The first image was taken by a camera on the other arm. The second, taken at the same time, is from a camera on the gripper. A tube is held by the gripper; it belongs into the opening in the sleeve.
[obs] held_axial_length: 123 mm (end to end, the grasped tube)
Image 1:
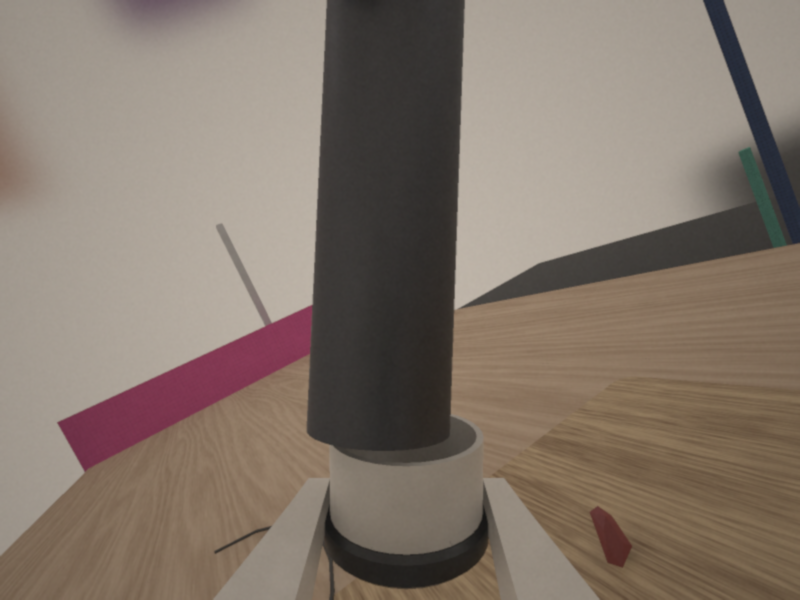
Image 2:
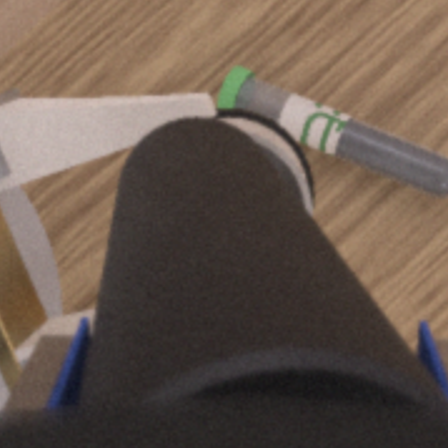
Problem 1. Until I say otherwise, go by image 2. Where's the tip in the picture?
(197, 195)
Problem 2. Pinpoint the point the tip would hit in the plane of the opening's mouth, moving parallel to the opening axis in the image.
(197, 193)
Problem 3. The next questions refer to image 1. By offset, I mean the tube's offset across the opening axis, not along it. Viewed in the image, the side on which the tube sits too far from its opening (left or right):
Left
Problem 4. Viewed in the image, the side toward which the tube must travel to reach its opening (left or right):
Right
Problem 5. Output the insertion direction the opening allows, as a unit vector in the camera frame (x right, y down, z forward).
[0.00, 1.00, 0.07]
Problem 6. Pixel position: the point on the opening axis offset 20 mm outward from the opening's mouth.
(406, 345)
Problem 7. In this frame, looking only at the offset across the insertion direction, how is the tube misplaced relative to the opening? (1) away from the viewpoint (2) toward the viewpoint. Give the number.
2
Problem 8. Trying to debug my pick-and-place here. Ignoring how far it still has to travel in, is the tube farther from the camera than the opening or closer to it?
Closer
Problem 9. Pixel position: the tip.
(379, 428)
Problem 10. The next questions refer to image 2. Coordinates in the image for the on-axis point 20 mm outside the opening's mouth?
(222, 240)
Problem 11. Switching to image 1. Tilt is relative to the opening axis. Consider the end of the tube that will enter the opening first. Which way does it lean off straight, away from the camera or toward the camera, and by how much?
Toward the camera, 6°
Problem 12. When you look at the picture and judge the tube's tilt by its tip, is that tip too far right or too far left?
The tip is too far left.
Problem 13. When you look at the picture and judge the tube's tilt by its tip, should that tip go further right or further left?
The tip should go further right.
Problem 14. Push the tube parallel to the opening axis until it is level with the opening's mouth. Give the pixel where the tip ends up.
(379, 438)
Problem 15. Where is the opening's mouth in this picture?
(406, 432)
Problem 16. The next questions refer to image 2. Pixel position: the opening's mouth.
(226, 215)
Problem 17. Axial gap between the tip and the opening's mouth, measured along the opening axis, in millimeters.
2.2 mm
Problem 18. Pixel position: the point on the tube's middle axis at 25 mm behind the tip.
(204, 225)
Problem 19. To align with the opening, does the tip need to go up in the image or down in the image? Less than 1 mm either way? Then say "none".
down
